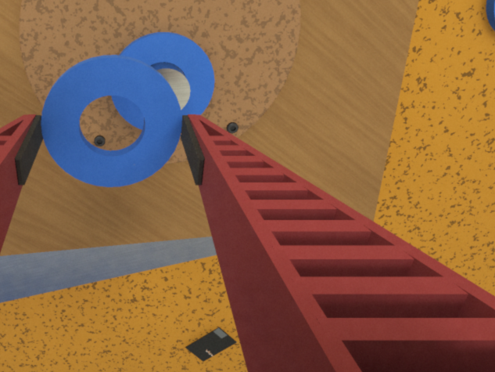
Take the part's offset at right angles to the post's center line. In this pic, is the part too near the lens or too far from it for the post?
Too near
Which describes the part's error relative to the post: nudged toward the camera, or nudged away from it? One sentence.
It's nudged toward the camera.
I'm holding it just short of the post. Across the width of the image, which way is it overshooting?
To the left.
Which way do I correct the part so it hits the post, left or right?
right
